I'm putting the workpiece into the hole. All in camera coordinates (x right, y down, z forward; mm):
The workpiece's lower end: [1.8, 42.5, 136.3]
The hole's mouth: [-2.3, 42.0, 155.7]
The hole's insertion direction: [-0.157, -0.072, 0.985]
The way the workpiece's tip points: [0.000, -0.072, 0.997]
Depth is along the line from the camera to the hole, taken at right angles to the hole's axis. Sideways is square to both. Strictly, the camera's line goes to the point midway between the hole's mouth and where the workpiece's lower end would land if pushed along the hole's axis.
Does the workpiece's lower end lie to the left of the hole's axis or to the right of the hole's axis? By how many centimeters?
0.13 cm right
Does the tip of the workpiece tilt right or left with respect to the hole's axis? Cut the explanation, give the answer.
right
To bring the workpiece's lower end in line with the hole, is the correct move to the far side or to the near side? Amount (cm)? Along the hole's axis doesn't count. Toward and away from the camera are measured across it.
0.05 cm to the far side
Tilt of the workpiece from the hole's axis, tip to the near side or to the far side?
far side
